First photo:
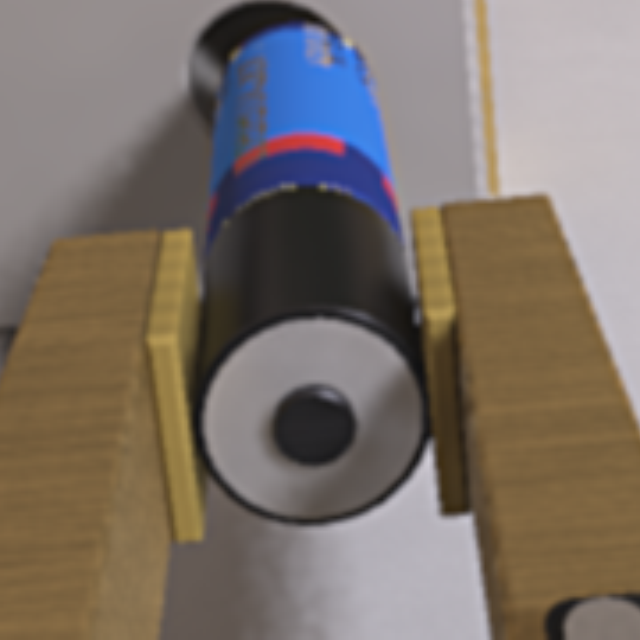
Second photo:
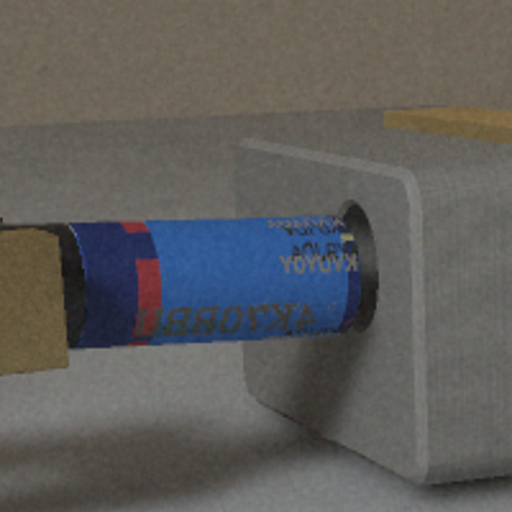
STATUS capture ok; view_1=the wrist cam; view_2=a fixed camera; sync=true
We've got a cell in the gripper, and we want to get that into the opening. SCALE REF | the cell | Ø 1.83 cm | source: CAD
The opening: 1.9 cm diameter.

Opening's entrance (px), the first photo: (267,79)
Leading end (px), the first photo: (296,98)
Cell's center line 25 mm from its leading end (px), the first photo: (301,191)
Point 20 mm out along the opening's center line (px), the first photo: (255,158)
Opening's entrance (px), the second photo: (354,266)
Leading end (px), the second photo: (337,276)
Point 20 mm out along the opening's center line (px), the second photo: (231,276)
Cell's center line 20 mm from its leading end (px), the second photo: (216,280)
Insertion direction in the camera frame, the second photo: [0.93, -0.13, 0.35]
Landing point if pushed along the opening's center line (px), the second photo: (362,273)
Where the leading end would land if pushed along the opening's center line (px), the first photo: (298,83)
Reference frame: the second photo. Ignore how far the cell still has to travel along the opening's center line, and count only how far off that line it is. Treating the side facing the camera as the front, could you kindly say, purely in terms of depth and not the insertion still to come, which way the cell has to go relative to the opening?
Toward the back
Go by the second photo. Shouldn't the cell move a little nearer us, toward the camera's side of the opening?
No
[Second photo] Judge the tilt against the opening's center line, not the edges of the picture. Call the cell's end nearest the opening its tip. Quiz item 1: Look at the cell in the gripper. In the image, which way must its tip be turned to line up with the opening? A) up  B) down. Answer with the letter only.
A
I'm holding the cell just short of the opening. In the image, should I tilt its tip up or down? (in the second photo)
Up
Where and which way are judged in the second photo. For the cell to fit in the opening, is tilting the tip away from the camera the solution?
No
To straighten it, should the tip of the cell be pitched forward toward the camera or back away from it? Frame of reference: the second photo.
The tip should be pitched forward toward the camera.
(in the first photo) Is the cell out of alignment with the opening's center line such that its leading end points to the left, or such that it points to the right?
Left
